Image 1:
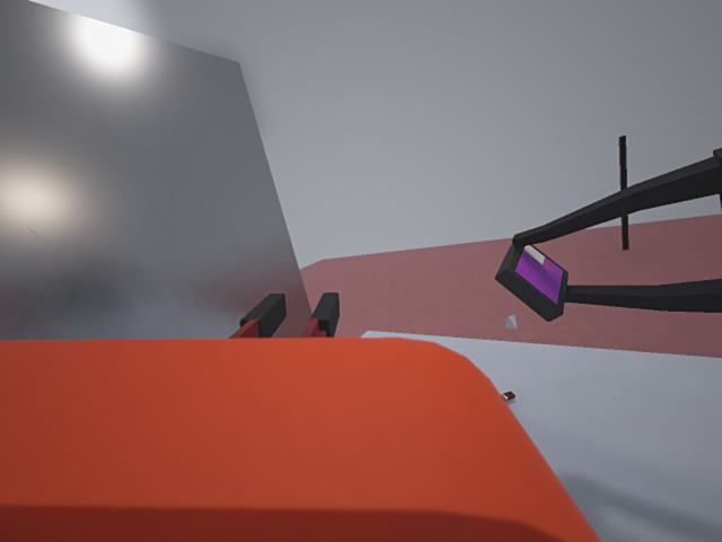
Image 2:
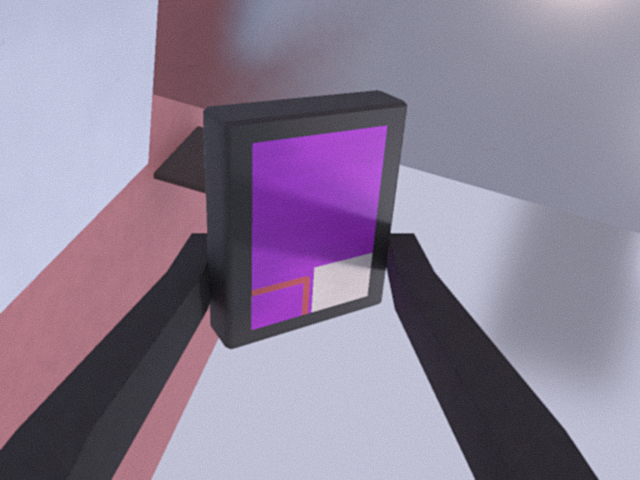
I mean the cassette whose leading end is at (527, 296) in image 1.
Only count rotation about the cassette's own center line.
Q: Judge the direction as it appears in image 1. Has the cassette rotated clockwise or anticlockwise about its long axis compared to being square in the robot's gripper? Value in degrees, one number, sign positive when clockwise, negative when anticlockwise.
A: -31

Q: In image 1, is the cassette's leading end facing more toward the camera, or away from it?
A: toward
